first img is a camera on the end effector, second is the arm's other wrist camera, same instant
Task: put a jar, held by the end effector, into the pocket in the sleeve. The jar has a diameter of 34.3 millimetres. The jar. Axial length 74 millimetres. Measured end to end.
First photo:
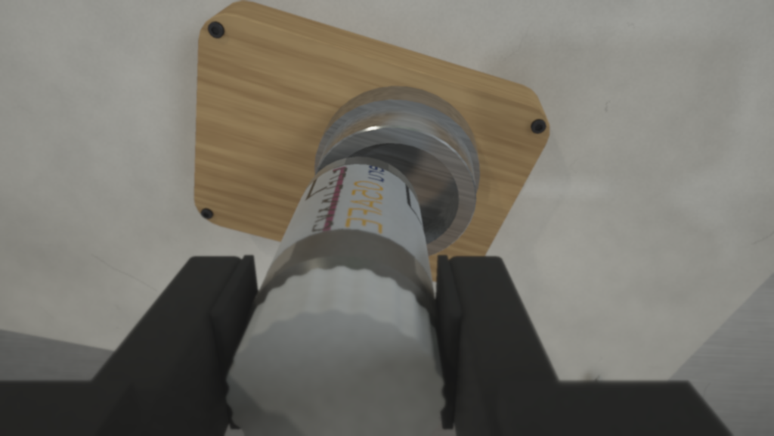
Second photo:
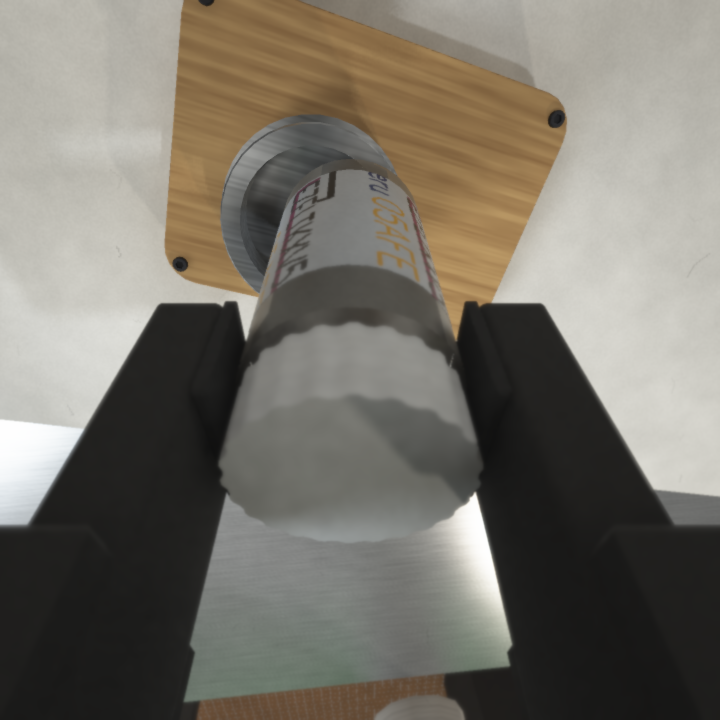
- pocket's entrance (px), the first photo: [393, 201]
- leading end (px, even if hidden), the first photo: [360, 211]
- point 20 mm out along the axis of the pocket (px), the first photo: [388, 244]
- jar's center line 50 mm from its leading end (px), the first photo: [348, 309]
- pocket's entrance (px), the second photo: [314, 227]
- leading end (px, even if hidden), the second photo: [350, 227]
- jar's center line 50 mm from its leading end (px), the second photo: [350, 357]
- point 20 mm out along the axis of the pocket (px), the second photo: [315, 245]
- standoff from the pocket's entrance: 4.9 mm
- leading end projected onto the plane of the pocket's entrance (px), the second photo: [349, 224]
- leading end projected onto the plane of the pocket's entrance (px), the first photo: [362, 202]
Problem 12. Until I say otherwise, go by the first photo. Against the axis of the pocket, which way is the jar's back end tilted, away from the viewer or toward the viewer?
toward
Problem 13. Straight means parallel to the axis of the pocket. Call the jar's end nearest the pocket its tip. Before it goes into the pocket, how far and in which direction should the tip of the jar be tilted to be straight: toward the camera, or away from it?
14° toward the camera
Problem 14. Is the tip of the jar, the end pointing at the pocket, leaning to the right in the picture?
No
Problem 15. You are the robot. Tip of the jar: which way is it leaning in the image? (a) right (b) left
b
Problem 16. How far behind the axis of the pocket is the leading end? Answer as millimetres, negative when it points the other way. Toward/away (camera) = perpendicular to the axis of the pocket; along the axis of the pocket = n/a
2.1
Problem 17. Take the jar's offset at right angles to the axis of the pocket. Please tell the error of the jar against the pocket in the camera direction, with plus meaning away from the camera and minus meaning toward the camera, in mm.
+2.1 mm
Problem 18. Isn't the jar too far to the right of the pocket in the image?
No
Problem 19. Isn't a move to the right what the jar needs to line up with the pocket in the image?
Yes
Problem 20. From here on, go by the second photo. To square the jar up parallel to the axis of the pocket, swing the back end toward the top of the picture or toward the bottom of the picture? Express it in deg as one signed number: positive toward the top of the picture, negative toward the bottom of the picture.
14
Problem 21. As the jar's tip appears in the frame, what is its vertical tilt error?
Tip tilted up
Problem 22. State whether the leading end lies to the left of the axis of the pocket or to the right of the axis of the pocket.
right
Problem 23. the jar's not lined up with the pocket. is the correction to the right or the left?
to the left
